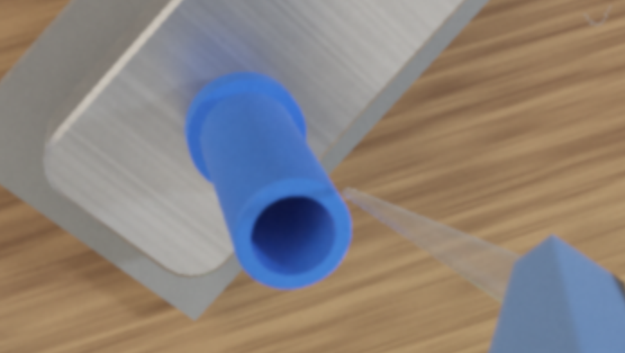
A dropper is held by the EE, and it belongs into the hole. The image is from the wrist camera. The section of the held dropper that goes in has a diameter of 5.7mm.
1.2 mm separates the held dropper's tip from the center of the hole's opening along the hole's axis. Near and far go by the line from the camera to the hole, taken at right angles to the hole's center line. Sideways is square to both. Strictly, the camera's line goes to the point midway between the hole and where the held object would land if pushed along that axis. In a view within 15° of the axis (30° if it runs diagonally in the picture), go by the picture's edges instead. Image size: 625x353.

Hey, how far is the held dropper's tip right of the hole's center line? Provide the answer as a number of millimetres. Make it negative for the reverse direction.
8.5

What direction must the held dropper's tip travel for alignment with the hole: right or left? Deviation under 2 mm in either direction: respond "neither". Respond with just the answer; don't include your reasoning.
left

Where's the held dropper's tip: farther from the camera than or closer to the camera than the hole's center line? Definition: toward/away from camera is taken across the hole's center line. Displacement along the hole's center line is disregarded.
closer

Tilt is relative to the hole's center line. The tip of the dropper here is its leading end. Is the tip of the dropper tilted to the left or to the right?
The tip is tilted to the left.
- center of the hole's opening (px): (293, 235)
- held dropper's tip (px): (346, 191)
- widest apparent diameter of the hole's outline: 87 px
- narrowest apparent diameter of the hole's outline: 78 px
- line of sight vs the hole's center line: 26 degrees
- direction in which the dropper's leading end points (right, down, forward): [-0.50, -0.23, 0.83]
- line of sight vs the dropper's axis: 33 degrees
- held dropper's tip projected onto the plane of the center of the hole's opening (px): (344, 188)
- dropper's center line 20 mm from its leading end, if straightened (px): (389, 257)
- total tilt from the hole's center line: 16 degrees
